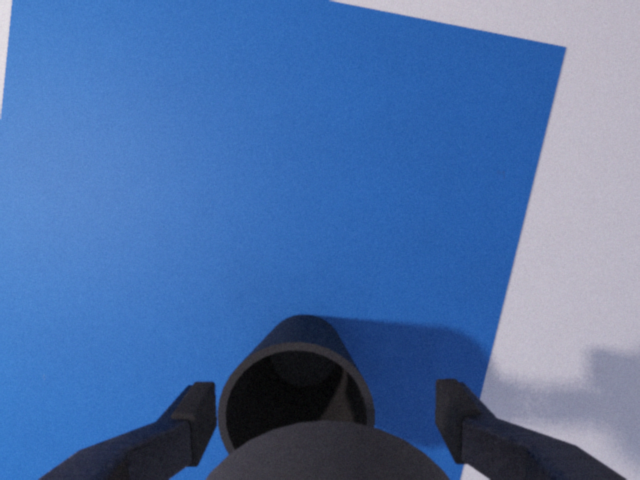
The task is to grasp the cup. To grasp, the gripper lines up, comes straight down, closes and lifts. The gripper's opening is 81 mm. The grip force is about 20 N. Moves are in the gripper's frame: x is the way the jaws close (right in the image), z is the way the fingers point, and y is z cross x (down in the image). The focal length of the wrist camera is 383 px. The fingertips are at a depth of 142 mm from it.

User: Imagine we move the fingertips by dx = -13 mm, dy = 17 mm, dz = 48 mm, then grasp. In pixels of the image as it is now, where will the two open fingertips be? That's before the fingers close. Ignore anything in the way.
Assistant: (218, 385) and (379, 383)

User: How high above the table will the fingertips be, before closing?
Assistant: 43 mm

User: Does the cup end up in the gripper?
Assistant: Yes.

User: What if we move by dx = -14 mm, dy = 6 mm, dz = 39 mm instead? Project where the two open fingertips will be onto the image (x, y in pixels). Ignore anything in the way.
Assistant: (209, 373) and (380, 371)

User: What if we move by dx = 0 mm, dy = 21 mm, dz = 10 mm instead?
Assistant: (225, 438) and (426, 436)

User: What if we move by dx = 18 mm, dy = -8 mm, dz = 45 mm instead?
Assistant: (278, 337) and (445, 335)

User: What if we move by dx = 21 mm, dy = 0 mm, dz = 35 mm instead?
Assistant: (281, 363) and (457, 361)

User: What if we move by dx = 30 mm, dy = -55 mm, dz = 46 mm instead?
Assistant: (301, 241) and (472, 239)
